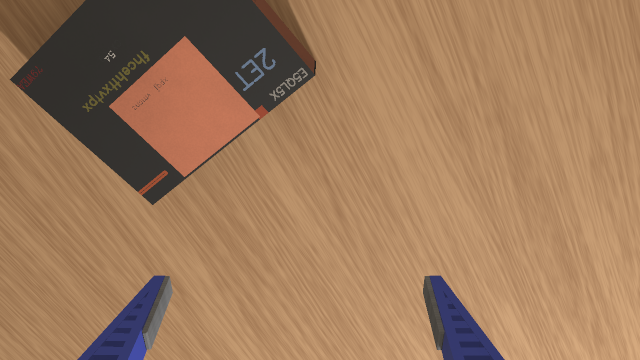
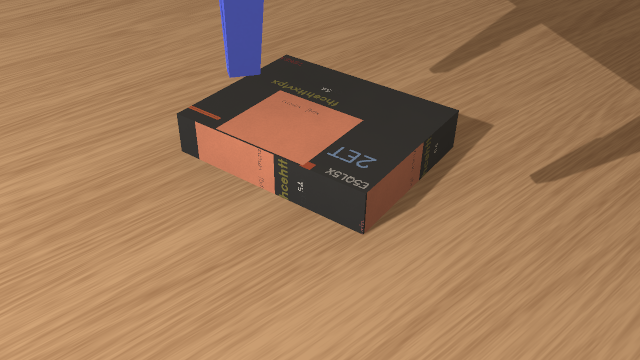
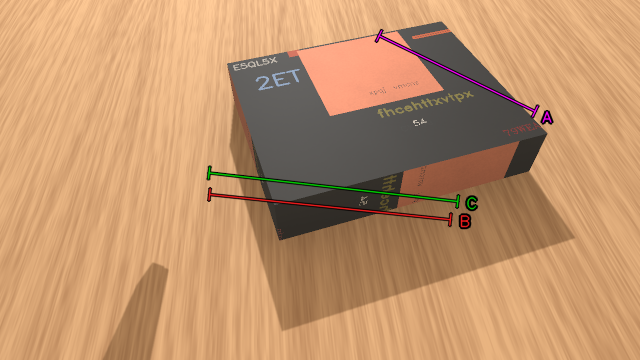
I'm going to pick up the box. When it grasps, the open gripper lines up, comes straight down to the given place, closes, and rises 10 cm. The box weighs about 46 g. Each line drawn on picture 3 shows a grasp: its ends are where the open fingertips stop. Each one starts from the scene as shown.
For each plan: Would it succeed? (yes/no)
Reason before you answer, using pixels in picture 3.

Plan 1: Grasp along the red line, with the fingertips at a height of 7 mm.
Open fingertips: (209, 194) and (450, 219)
Way in: clear.
The fingers overlap it by 14 mm from their tips.
They meet a corner or a slope.
That's too steep for friction to hold.
Answer: no

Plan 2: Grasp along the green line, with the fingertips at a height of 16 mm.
Open fingertips: (209, 172) and (457, 201)
Way in: clear.
The fingers overlap it by 5 mm from their tips.
They meet a corner or a slope.
That's too steep for friction to hold.
Answer: no
